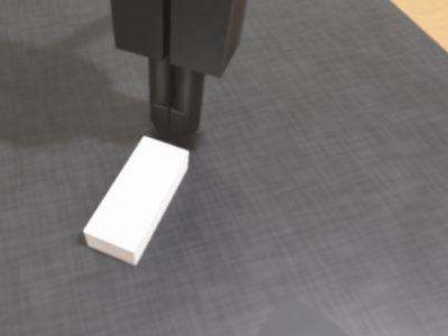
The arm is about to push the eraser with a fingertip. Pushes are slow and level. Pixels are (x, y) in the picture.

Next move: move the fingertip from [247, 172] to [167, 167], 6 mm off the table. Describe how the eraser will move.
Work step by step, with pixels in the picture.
In the picture, it goes mostly left.
The center of mass is at [140, 197].
The push's line passes above the center of mass.
Pushing left, above the center of mass, turns it counterclockwise.
Answer: It slides, and turns counterclockwise by about 30° (seen from above).
